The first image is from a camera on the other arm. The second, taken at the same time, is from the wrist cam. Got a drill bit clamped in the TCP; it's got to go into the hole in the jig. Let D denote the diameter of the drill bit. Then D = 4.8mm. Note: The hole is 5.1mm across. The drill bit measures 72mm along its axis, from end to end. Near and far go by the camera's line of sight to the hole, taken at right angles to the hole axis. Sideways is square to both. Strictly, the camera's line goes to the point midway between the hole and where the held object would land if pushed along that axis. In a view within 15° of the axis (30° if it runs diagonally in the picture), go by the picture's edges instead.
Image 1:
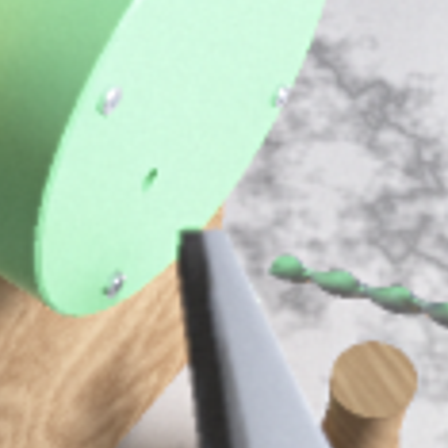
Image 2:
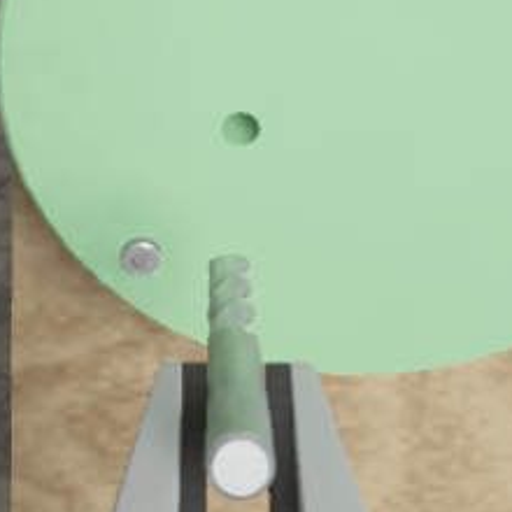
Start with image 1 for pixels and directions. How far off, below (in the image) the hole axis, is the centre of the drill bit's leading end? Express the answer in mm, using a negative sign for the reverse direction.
1.4

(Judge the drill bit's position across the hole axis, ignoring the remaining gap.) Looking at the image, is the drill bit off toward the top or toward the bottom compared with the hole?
It's off toward the bottom of the image.

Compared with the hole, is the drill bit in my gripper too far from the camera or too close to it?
It's too close to the camera.

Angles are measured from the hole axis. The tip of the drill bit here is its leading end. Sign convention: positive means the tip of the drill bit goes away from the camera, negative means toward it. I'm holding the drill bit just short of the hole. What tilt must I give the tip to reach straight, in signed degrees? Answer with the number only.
-23

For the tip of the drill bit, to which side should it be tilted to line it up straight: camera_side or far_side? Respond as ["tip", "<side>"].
["tip", "camera_side"]

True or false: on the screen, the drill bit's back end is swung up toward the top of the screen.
True

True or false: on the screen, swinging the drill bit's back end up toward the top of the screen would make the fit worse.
True

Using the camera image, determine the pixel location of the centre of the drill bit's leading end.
[276, 264]

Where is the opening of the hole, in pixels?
[148, 180]

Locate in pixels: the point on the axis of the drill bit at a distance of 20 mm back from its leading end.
[366, 290]

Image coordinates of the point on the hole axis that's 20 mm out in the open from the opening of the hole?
[238, 233]

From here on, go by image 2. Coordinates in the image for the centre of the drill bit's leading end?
[229, 265]

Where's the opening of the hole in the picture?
[240, 128]

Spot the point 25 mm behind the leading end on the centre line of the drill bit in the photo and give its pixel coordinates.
[231, 315]

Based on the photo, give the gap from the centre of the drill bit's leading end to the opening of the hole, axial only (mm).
29.3 mm

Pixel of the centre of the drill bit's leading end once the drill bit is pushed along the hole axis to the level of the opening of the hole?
[227, 127]

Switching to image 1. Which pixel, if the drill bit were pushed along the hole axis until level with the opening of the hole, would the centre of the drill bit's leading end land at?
[143, 186]
